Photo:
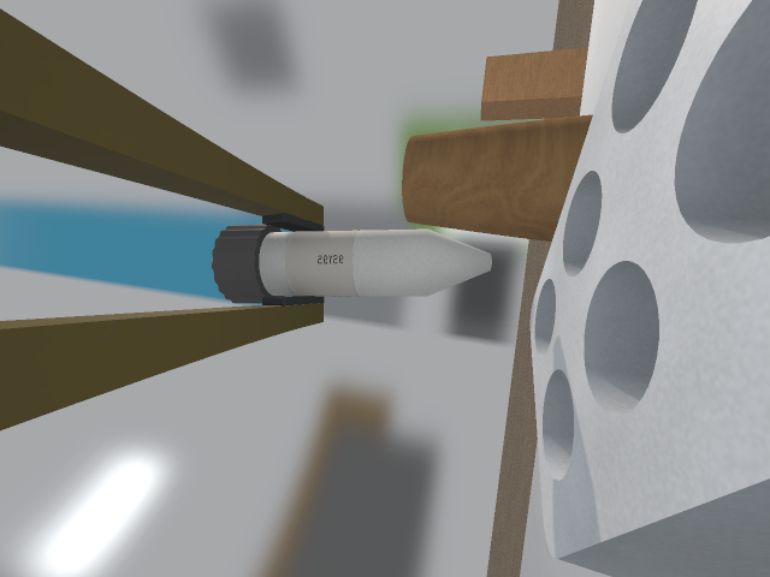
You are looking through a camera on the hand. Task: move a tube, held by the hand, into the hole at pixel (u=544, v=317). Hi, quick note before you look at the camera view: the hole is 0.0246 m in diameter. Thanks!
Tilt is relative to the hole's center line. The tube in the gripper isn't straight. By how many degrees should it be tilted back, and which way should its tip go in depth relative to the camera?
10°, tip toward the camera
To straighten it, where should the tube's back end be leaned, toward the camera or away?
It should be leaned away from the camera.
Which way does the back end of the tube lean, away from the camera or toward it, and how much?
Toward the camera, 10 degrees.
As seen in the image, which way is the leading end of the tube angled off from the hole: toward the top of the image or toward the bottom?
top
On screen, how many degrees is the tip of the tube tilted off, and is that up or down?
6°, up
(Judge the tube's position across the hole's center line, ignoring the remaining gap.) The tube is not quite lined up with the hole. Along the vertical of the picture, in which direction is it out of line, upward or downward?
Upward
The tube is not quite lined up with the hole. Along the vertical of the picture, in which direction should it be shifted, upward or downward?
Downward
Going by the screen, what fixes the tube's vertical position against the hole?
Bring it lower
